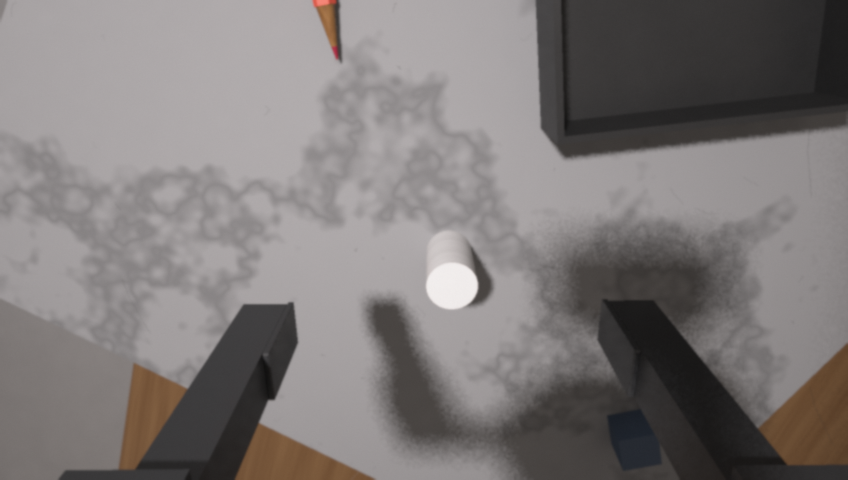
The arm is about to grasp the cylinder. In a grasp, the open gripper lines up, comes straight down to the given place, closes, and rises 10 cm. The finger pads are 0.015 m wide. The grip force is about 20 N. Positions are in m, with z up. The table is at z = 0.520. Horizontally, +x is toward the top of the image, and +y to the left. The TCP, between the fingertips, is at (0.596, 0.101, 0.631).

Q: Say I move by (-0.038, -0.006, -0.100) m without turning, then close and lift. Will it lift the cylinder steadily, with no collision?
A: No

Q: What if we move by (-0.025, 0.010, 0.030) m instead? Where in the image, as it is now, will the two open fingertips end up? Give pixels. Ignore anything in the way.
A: (245, 450) and (582, 447)

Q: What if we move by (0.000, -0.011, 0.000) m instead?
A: (330, 322) and (632, 319)
